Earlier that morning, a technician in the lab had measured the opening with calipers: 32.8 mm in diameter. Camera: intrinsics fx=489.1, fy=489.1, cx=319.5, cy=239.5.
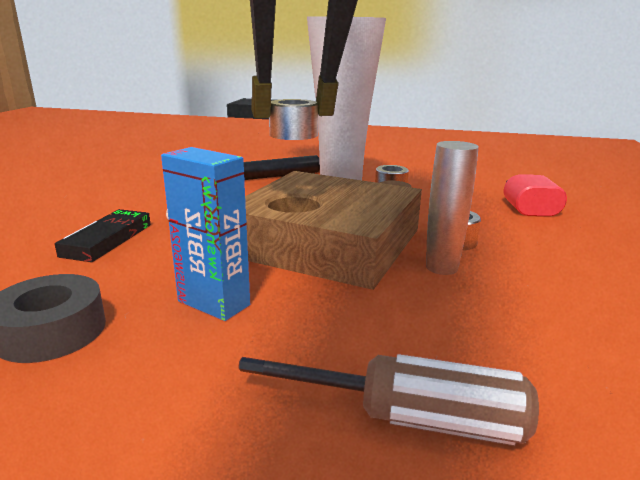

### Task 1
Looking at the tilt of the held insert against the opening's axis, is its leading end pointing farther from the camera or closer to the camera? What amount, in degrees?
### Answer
0°
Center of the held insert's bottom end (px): (293, 135)
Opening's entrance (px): (294, 202)
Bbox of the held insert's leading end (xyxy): [269, 130, 317, 140]
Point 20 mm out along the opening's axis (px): (294, 171)
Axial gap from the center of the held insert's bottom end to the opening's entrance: 42.3 mm
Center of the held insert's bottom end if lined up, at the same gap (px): (293, 135)
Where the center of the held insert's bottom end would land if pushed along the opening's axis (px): (294, 202)
